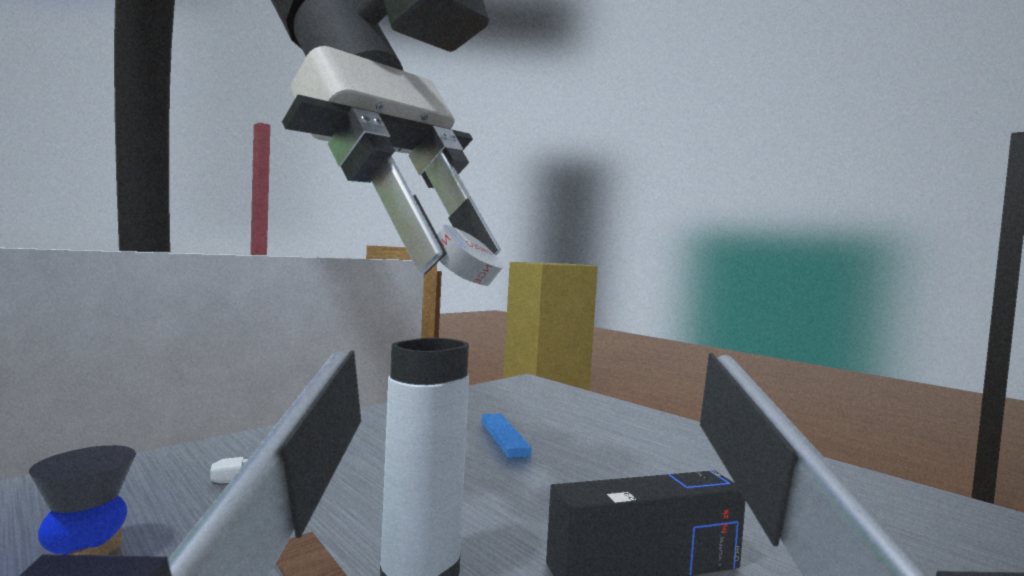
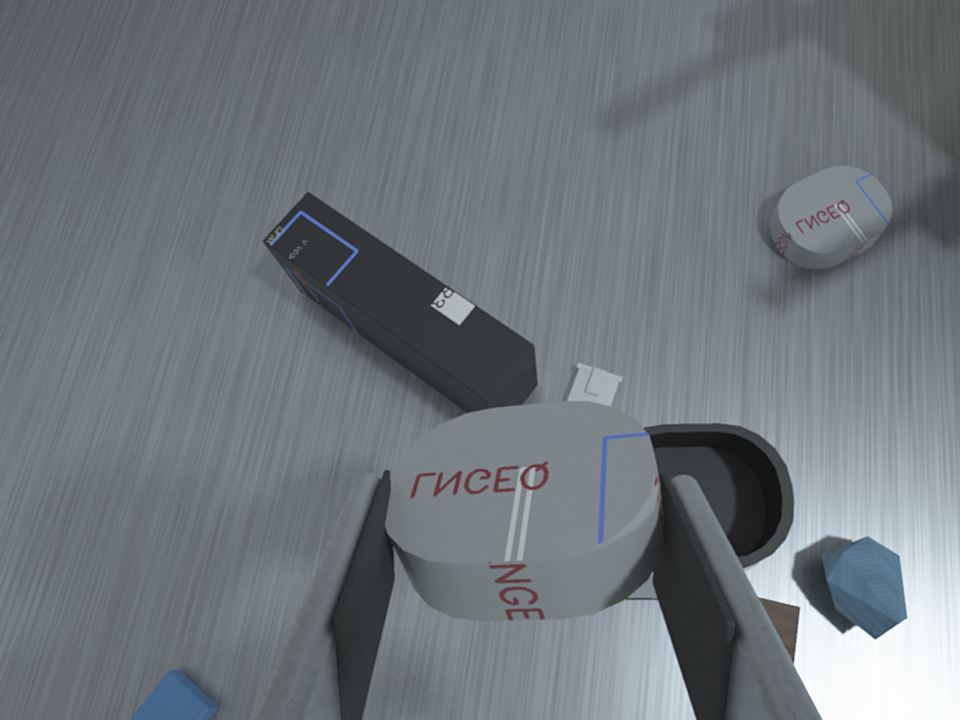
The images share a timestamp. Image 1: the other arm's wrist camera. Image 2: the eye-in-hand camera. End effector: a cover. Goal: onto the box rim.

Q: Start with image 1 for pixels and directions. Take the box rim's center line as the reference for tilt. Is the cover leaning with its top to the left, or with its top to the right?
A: Top to the right
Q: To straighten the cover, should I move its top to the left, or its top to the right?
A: Top to the left
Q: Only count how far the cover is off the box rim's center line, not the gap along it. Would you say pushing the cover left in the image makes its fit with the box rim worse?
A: No
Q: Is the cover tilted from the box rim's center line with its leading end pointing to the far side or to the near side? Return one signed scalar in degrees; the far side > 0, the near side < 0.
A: 17
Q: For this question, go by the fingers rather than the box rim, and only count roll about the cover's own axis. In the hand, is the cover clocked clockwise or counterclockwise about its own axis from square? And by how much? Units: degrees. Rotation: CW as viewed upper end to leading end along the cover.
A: clockwise, 8 degrees
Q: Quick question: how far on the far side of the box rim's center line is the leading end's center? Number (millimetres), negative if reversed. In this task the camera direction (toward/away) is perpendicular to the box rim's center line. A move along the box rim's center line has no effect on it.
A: 32.6
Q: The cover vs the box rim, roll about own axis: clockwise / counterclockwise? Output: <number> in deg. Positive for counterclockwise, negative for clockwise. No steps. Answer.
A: -2
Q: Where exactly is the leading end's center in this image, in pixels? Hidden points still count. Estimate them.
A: [459, 264]
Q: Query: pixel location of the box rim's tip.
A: [431, 344]
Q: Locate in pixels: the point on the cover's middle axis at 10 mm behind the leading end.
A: [470, 250]
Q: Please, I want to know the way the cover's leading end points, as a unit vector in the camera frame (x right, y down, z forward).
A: [-0.60, 0.76, 0.23]
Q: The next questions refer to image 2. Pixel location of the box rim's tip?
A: [697, 493]
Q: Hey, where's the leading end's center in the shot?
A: [533, 533]
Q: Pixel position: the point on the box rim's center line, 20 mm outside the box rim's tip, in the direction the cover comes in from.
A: [715, 474]
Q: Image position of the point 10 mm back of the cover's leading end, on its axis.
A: [519, 488]
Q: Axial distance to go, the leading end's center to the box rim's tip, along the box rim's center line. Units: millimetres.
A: 37.7 mm
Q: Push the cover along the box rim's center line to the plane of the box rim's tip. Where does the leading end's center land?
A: [539, 556]
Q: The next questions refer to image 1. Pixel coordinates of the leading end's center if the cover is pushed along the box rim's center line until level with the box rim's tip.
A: [456, 333]
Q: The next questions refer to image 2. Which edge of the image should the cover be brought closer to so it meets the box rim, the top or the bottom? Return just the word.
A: top
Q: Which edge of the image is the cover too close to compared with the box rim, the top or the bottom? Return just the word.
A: bottom
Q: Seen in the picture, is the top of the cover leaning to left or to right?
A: left
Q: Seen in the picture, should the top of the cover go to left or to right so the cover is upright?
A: right
